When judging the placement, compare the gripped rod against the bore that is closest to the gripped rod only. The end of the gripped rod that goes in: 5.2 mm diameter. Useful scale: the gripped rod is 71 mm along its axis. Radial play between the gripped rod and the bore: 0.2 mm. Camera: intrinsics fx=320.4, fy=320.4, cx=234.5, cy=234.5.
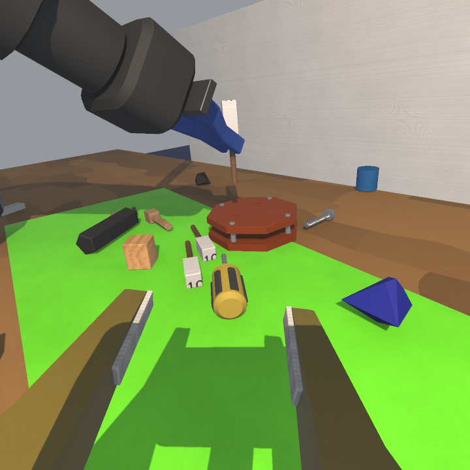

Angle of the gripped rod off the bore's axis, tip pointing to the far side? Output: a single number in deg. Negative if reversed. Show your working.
If it were straight, the gripped rod would be seen about 75° from end-on
It's seen about 83° from end-on
Its top leans 83 - 75 = 8° to the far side, so its tip points to the near side
Answer: -8
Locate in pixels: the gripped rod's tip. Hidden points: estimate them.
(234, 182)
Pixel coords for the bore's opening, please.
(235, 215)
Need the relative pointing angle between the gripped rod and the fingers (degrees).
62
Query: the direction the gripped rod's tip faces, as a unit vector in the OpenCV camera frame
[0.08, 0.96, 0.28]
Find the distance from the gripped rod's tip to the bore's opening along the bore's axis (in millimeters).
32.5
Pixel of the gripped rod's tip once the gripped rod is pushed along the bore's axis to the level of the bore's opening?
(237, 215)
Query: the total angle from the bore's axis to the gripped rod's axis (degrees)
7
